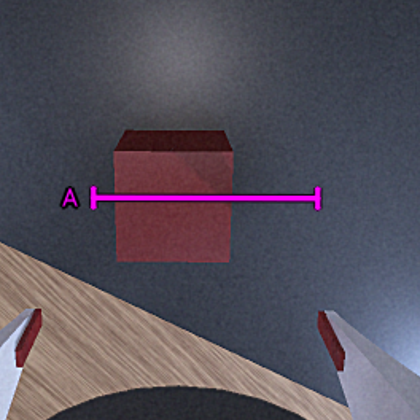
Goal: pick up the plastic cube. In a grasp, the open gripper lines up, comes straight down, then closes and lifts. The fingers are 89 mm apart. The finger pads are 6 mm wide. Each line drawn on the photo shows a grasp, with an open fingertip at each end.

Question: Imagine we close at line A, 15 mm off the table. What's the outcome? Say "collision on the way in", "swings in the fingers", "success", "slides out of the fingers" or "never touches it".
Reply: success
